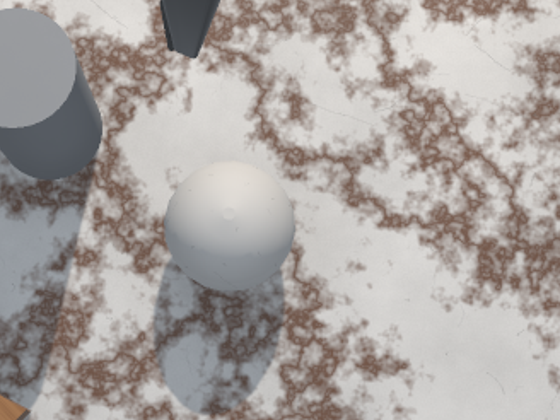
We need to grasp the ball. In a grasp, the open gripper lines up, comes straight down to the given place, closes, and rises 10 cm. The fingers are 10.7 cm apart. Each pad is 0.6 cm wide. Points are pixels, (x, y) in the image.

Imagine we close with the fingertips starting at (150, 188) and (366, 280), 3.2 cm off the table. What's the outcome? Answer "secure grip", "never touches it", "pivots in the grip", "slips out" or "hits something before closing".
secure grip
